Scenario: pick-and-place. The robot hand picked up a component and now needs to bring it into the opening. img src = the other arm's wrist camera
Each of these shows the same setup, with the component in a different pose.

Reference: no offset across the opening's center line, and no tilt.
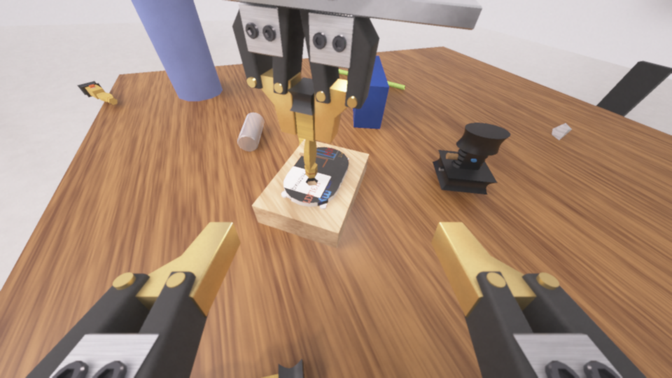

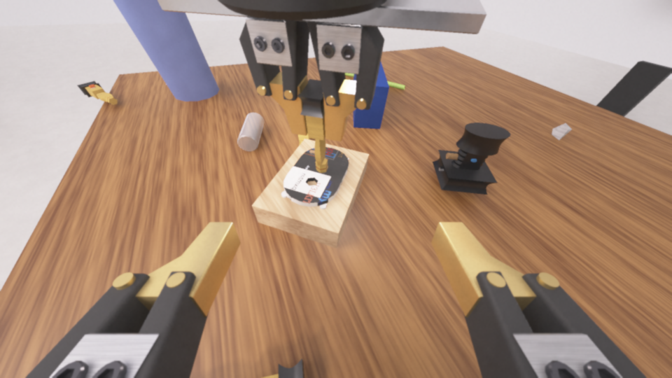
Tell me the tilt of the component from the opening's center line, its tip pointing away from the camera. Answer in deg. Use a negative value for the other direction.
5
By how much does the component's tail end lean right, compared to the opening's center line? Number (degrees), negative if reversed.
-4
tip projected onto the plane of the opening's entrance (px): (322, 174)

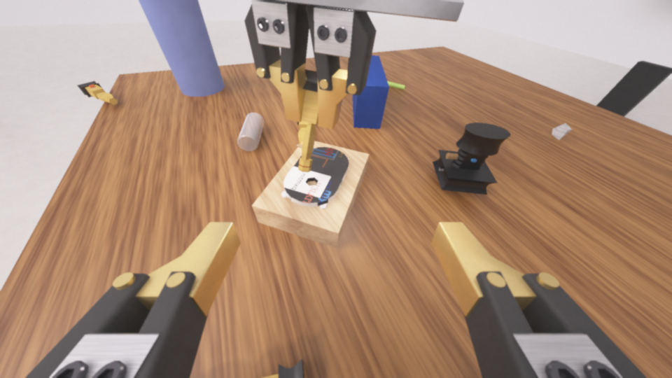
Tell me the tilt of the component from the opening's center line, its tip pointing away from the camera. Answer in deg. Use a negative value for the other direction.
-25
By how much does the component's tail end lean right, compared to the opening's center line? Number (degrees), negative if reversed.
12
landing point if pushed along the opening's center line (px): (305, 181)

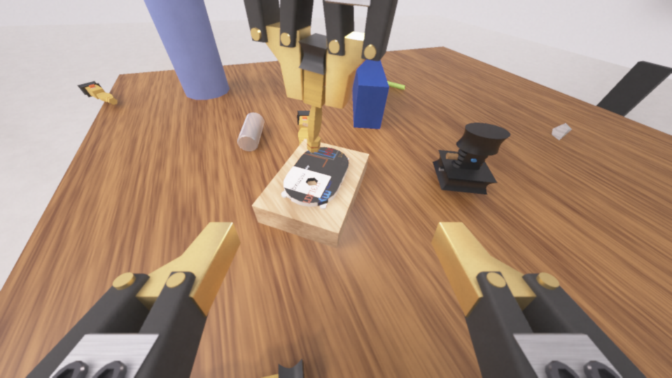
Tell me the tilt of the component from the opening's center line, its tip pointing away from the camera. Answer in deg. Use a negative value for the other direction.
2
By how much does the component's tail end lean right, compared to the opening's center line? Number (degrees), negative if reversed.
4
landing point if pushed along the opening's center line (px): (314, 177)
